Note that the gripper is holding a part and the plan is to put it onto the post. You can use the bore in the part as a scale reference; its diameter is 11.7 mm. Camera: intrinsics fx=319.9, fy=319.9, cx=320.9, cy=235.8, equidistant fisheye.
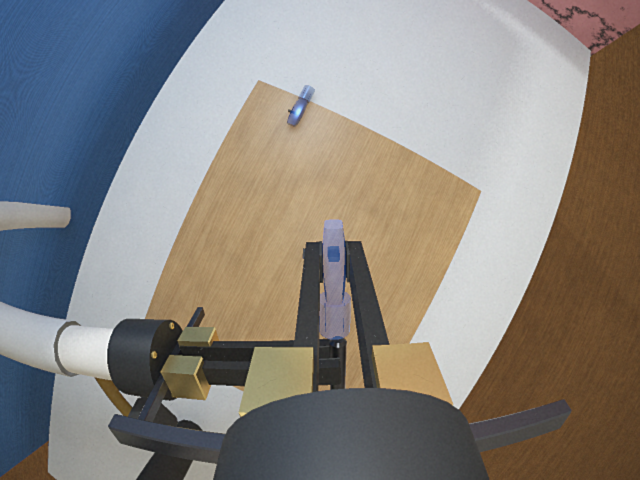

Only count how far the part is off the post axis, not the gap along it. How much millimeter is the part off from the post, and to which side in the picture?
2.2 mm to the left
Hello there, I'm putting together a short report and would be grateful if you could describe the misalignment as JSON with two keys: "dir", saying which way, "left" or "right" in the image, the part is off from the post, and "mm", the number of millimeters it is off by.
{"dir": "left", "mm": 2.2}
